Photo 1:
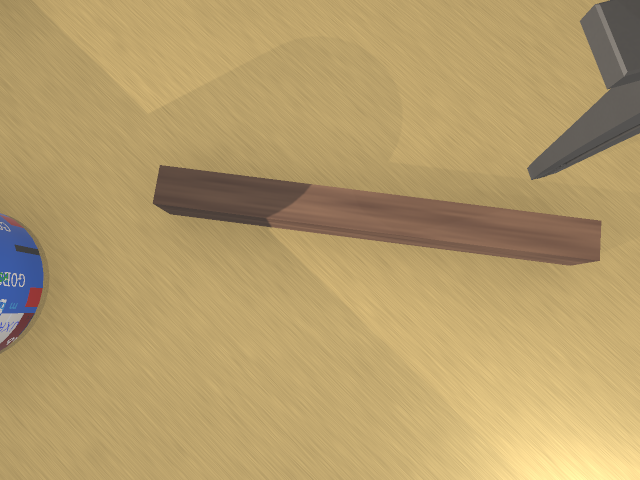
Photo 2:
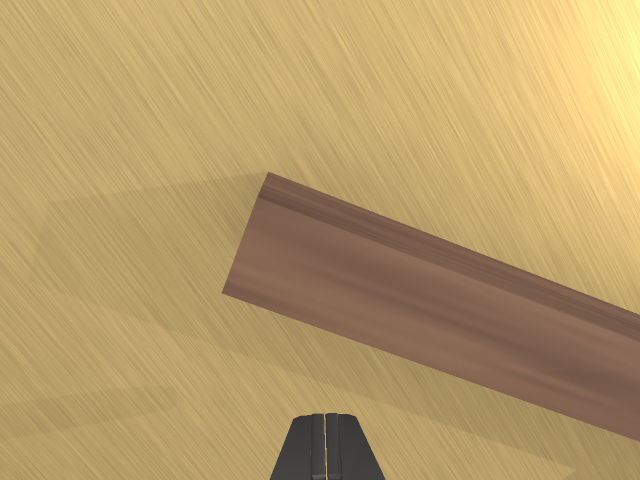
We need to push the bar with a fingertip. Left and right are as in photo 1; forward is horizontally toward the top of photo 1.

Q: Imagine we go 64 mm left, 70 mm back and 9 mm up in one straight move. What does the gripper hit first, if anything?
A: The bar
